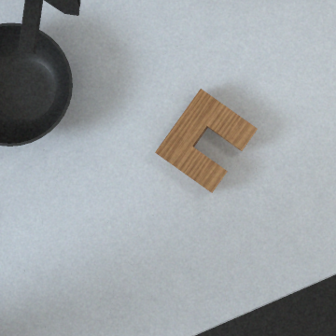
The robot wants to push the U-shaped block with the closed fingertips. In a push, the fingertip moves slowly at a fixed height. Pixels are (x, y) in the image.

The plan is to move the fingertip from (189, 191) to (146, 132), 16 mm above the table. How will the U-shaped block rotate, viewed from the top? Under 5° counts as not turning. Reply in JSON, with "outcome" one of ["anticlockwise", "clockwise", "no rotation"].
{"outcome": "clockwise"}
